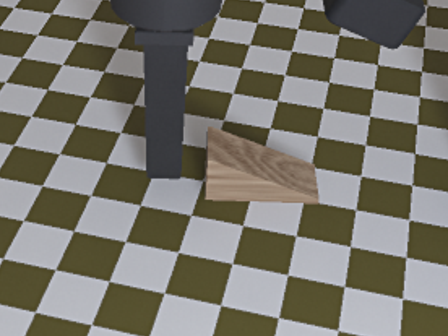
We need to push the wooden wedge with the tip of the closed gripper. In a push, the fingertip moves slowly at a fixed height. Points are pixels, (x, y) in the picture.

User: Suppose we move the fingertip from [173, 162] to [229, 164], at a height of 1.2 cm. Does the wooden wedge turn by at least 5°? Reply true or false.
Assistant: false
